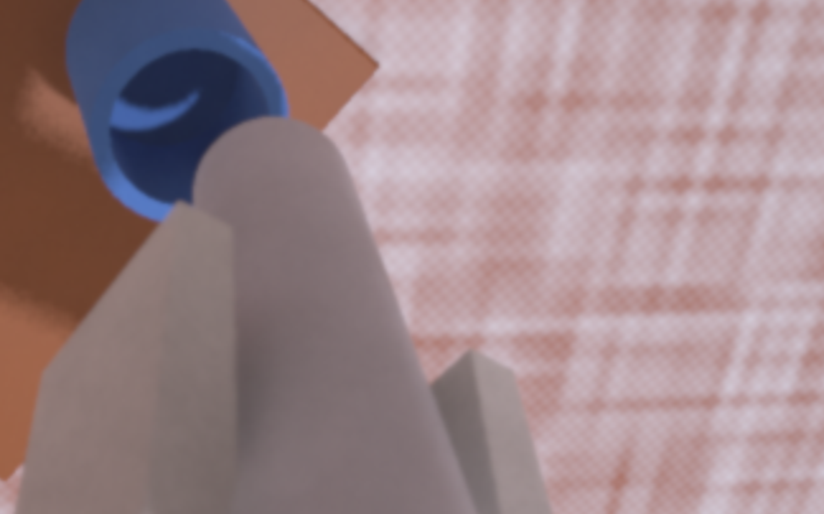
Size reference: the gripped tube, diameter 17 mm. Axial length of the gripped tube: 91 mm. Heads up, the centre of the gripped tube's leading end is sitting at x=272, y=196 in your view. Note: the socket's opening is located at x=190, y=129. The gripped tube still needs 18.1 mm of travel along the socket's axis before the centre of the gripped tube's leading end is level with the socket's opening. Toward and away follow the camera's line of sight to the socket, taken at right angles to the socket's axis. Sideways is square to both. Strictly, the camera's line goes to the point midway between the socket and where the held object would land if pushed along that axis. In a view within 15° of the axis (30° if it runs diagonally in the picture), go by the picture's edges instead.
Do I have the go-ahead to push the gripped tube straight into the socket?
No. Swing the gripped tube's back end 6 degrees to the right and 10 degrees away from the viewer, pivoting on its tip. Shift the gripped tube 4.7 mm to the left and 3.6 mm toward the viewer. Then slide it straight in.
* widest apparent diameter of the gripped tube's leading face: 160 px
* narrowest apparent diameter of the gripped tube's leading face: 154 px
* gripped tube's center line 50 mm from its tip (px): x=307, y=390
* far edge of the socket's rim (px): x=225, y=195
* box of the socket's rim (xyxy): [109, 48, 269, 206]
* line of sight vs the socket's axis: 22 degrees
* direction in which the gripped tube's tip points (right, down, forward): [0.00, -0.45, 0.89]
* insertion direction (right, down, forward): [-0.16, -0.54, 0.83]
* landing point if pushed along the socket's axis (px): x=239, y=136
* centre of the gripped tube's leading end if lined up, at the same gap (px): x=219, y=189
